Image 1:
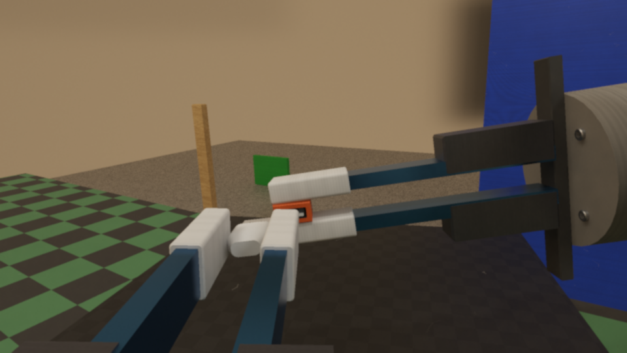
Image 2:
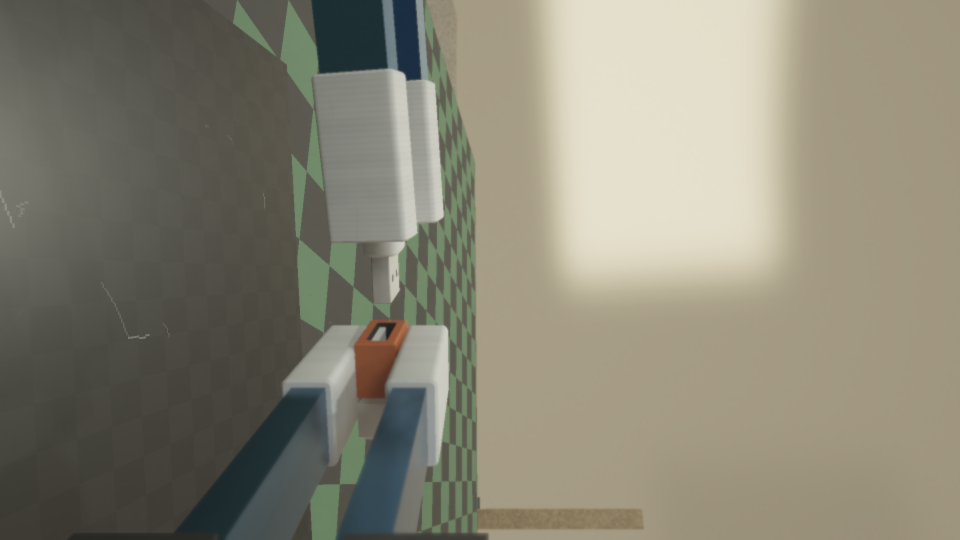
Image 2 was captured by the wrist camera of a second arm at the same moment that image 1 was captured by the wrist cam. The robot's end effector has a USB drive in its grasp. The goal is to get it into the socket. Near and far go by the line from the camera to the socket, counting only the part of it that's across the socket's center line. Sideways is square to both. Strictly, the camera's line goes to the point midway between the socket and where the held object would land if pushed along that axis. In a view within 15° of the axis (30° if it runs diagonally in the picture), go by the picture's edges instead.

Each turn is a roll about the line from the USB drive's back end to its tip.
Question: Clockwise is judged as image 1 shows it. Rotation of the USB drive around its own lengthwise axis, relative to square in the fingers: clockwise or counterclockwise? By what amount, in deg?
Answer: counterclockwise, 8°
